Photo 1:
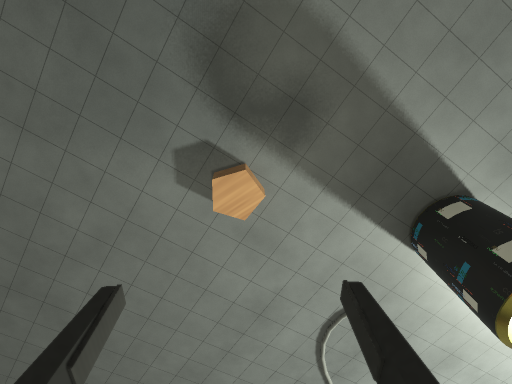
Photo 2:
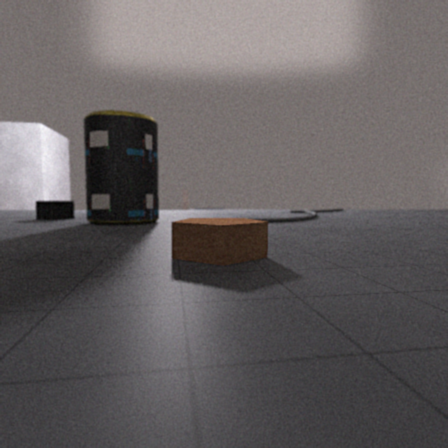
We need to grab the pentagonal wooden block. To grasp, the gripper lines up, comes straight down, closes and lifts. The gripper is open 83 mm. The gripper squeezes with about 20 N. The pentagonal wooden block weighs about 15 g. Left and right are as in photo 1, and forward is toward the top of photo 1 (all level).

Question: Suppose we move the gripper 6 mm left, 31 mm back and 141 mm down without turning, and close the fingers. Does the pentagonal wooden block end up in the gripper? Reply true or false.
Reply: true

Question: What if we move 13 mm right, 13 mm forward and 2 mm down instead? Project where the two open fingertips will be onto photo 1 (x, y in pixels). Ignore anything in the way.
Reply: (156, 261) and (377, 258)

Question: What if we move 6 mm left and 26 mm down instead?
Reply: (134, 253) and (311, 250)

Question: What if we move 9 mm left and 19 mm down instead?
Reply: (119, 263) and (306, 260)

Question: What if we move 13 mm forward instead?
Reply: (118, 266) and (345, 262)

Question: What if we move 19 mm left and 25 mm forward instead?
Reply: (54, 236) and (295, 233)
